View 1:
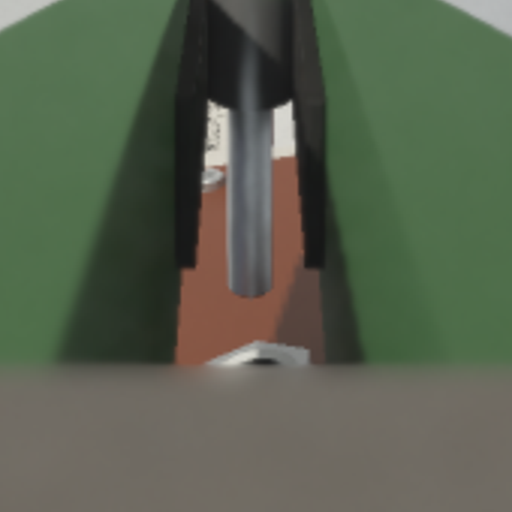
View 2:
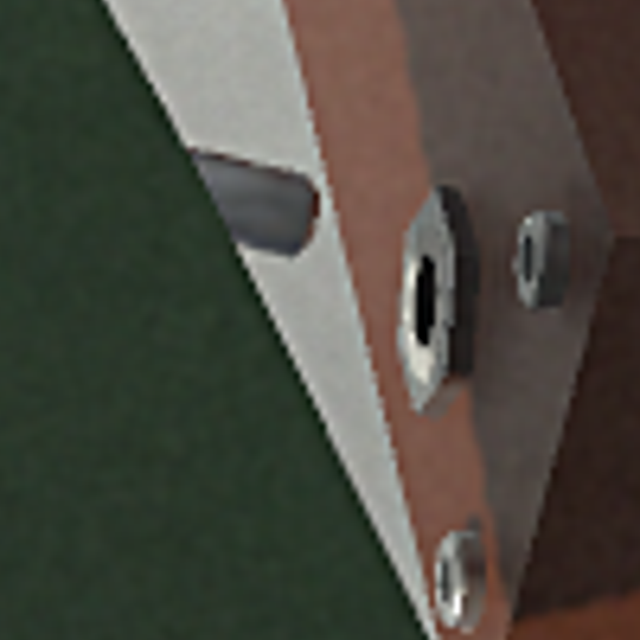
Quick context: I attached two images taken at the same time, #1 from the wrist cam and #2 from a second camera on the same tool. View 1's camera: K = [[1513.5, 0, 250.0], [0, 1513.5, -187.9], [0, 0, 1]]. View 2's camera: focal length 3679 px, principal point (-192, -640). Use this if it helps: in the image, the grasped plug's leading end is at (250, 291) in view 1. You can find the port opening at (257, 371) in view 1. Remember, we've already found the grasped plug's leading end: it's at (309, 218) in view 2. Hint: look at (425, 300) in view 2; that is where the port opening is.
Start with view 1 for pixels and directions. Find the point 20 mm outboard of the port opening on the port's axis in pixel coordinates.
(224, 152)
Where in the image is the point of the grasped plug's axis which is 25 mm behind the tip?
(250, 19)
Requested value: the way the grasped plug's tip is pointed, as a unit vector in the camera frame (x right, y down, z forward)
[0.00, 0.99, 0.14]
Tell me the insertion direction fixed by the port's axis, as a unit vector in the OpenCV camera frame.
[0.14, 0.98, 0.15]
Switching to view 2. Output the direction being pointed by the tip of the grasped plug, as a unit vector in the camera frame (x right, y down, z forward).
[0.96, 0.25, 0.11]
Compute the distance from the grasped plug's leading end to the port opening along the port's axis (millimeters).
4.7 mm
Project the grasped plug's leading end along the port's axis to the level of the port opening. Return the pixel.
(406, 228)
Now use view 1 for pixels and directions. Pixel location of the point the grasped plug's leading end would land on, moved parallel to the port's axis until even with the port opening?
(257, 340)
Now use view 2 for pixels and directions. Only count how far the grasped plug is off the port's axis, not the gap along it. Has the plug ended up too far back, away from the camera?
Yes
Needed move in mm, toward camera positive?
4.2 mm
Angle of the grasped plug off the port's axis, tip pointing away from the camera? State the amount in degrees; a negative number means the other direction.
4
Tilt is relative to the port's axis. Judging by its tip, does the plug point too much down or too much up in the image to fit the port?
down
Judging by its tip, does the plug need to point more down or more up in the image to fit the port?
up
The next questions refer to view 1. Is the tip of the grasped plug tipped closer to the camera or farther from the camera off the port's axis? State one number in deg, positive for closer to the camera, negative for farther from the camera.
0
